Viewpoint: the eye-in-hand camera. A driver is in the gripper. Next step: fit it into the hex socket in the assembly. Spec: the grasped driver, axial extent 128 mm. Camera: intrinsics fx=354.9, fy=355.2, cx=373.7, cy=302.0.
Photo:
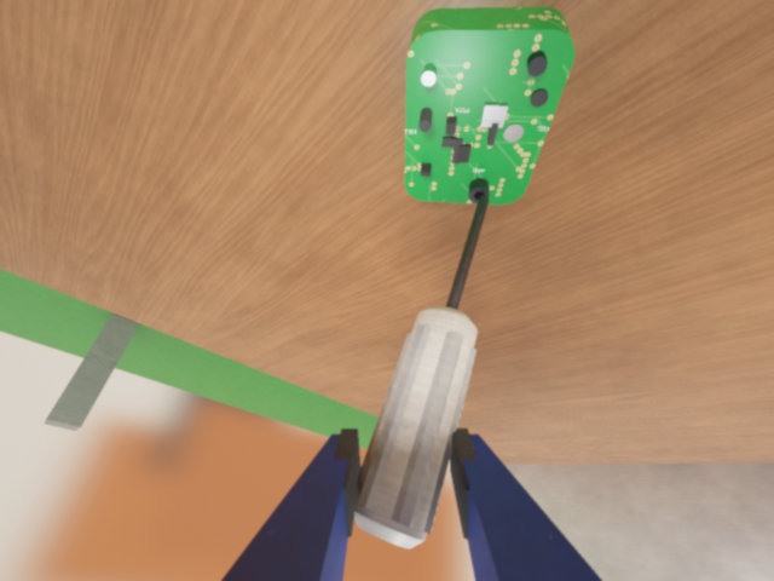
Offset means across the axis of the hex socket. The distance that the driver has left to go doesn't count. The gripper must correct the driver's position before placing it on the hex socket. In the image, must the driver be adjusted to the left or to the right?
To the left

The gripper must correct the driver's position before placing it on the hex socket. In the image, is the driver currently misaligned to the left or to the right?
To the right

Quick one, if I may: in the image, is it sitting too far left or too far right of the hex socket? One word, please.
right

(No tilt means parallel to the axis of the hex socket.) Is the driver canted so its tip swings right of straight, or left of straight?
Right

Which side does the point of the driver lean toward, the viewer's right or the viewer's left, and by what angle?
The viewer's right, 13°

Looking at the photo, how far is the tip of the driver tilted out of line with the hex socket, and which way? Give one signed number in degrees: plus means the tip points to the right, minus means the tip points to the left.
13°

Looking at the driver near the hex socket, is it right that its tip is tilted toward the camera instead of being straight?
Yes
